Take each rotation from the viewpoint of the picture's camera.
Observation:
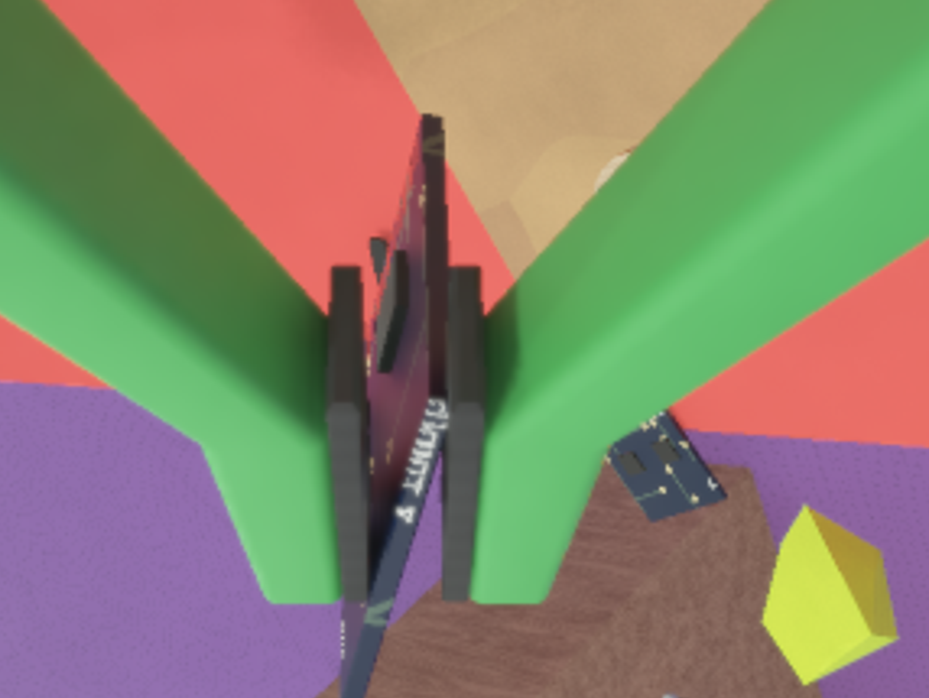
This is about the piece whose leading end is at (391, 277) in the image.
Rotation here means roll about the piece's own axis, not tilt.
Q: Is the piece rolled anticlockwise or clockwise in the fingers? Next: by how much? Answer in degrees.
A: 12 degrees clockwise
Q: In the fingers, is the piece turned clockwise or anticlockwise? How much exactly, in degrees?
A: 12 degrees clockwise
